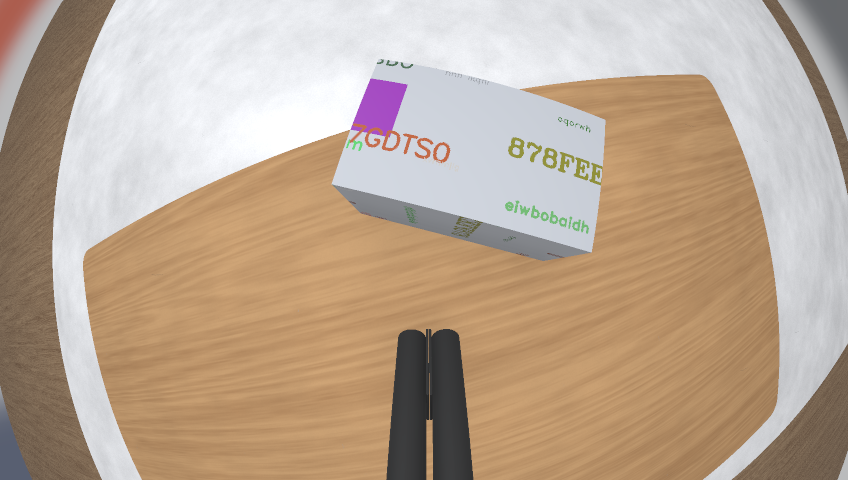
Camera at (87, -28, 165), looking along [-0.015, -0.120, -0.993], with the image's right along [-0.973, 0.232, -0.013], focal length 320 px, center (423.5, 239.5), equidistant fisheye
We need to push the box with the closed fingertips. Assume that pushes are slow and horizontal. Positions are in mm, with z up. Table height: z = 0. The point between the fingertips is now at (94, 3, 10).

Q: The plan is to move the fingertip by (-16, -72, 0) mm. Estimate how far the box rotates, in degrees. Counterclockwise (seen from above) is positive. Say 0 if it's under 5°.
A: -17
